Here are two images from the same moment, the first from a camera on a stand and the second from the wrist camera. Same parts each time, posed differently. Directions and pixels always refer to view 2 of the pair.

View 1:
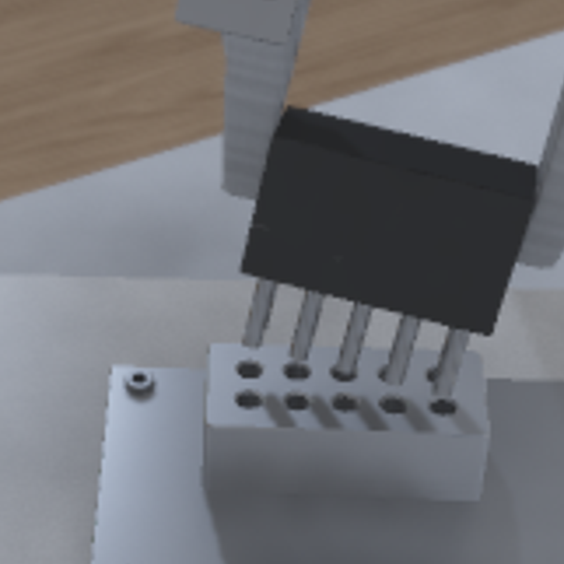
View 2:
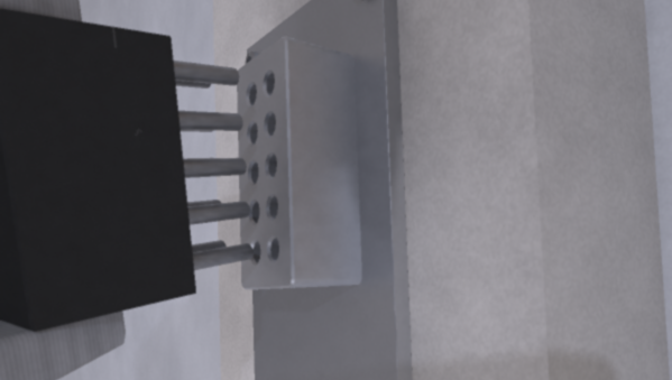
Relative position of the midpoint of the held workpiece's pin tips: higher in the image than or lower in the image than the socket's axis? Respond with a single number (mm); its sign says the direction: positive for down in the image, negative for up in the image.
0.1
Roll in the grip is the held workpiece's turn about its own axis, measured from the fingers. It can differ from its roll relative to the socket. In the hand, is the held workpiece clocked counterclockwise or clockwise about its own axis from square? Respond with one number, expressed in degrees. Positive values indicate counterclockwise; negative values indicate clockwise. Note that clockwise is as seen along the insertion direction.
-2

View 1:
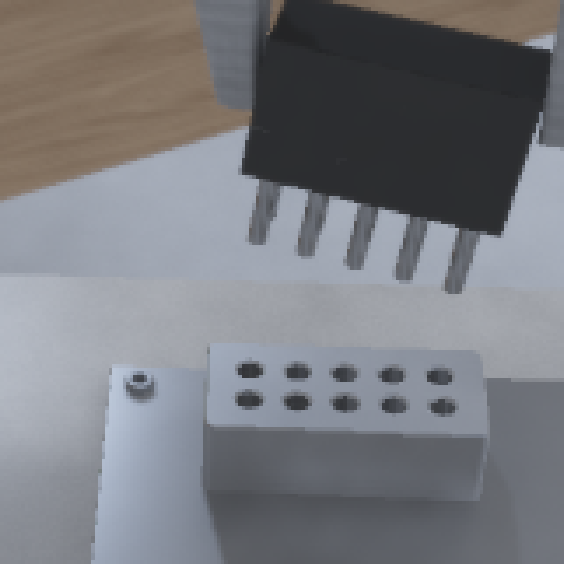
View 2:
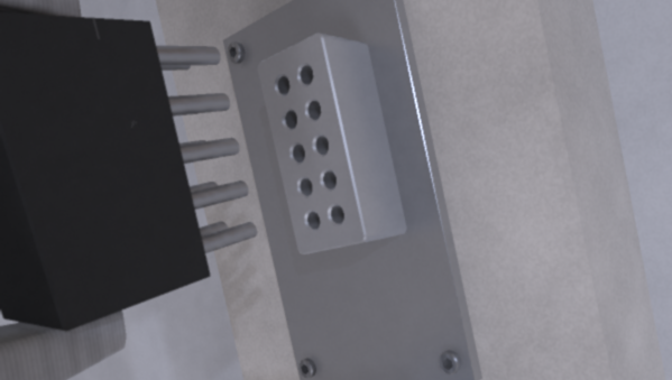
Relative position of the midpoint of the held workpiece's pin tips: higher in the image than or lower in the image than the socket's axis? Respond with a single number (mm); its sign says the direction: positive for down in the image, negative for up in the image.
-0.6
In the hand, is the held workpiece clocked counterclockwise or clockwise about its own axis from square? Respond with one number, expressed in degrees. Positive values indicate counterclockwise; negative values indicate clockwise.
0
